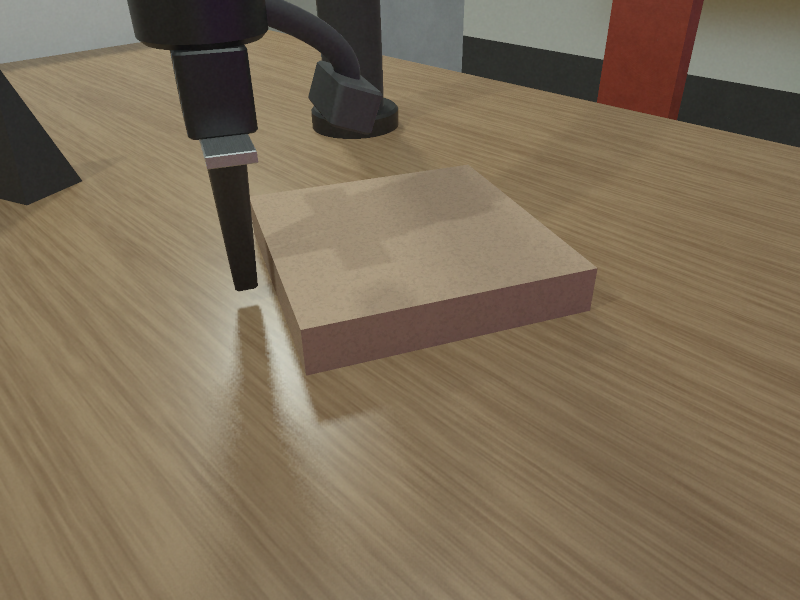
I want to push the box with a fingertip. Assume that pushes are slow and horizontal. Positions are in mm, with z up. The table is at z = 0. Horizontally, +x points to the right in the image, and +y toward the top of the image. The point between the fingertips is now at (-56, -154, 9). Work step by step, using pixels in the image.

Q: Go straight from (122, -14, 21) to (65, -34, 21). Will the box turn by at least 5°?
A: Center of mass: (403, 248)
Path: (512, 176) to (439, 187)
Looking along the push, its line passes 69 mm right of the center of mass.
Pushing on the right turns it counterclockwise.
Answer: Yes
